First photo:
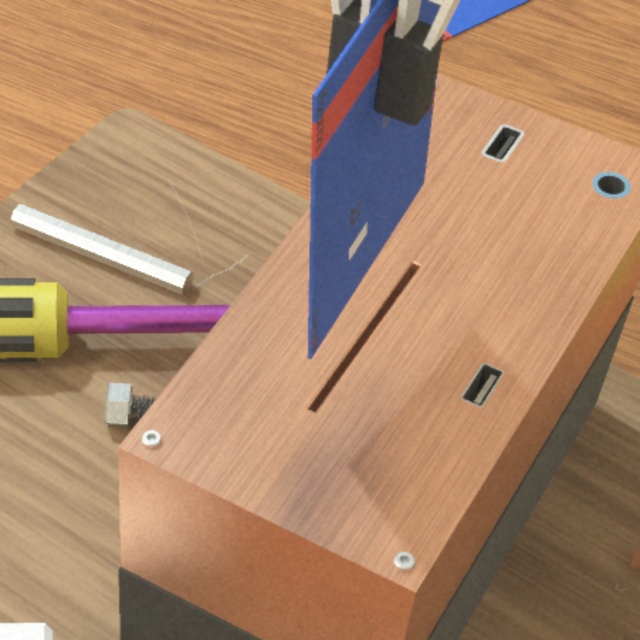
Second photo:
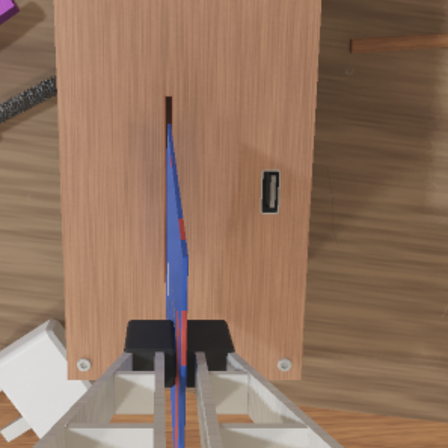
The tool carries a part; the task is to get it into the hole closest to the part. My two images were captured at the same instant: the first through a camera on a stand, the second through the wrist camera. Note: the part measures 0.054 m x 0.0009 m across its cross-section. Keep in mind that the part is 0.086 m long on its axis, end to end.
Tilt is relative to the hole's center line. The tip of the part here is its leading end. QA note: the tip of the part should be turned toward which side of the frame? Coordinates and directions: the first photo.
Left
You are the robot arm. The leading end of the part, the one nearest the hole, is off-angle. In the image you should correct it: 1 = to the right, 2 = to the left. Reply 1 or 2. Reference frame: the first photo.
2
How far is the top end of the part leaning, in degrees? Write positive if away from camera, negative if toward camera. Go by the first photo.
-10.2°
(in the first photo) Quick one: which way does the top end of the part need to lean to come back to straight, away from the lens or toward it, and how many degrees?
Away from the lens, 10.2°
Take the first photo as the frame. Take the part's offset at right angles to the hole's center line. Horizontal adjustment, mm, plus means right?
2 mm
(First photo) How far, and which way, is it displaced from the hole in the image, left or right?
2 mm left
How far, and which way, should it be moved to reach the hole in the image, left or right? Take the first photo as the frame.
2 mm right
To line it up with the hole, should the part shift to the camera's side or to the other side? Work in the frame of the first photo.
the other side
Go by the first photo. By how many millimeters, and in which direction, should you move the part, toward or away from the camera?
5 mm away from the camera
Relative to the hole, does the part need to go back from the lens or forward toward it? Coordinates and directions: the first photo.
Back from the lens, 5 mm.
